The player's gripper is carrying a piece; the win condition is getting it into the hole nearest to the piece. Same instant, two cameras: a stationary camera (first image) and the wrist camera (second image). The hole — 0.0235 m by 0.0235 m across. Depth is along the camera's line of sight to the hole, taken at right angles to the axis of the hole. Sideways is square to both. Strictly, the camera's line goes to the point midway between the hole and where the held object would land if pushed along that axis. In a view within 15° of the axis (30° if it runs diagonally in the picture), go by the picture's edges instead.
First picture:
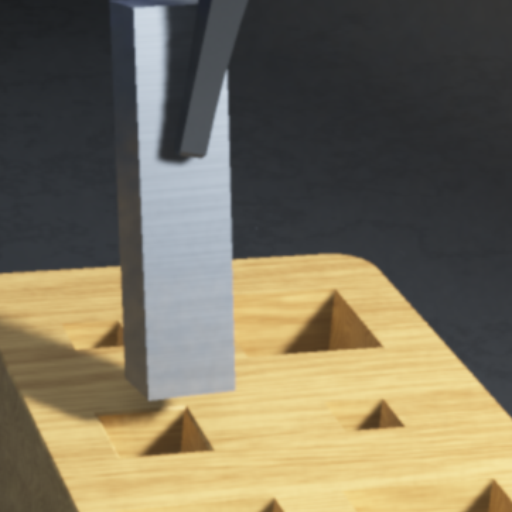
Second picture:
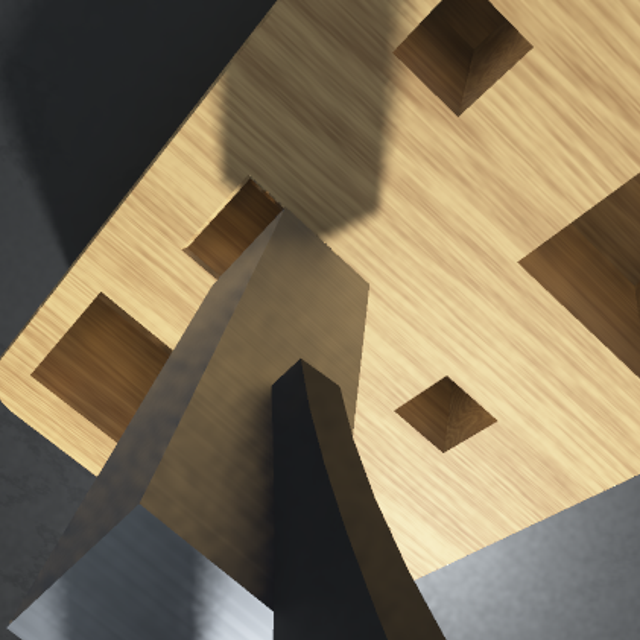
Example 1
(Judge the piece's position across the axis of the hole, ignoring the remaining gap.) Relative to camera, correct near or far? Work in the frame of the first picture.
Near
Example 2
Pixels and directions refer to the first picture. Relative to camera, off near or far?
Far
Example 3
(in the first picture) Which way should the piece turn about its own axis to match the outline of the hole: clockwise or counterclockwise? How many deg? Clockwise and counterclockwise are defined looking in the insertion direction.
0 deg
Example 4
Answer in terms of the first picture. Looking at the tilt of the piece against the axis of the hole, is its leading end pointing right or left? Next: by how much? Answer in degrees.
6 deg right
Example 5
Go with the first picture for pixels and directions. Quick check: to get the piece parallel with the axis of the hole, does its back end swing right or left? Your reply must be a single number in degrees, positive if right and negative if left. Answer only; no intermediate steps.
+6
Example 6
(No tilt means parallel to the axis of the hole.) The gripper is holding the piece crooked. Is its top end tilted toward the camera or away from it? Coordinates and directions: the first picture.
away
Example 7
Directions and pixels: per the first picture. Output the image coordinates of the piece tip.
[179, 384]
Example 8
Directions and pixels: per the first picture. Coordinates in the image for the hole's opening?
[153, 431]
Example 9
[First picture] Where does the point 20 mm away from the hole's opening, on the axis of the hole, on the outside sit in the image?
[158, 361]
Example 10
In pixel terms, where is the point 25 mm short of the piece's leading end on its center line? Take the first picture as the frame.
[176, 289]
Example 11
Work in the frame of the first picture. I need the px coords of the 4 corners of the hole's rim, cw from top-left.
[97, 413], [184, 406], [211, 449], [120, 456]
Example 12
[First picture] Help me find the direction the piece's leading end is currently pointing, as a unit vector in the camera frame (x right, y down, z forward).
[0.04, 0.97, 0.25]
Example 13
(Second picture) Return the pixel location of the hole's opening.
[257, 252]
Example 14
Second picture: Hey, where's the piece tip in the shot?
[289, 284]
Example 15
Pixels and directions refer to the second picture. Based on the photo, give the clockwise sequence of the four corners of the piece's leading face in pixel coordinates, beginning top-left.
[285, 206], [369, 284], [292, 356], [212, 285]
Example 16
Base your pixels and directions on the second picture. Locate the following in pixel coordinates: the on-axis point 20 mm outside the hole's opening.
[229, 301]
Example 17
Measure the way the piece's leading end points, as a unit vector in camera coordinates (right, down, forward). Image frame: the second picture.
[0.19, -0.44, 0.88]
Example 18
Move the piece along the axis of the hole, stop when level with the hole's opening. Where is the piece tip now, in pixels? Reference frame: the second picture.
[300, 260]
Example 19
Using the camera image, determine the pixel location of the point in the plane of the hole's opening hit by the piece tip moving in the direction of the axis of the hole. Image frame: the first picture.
[176, 418]
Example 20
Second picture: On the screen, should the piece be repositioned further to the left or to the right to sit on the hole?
It should be repositioned further to the left.
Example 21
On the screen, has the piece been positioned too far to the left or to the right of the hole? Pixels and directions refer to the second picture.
It has been positioned too far to the right.
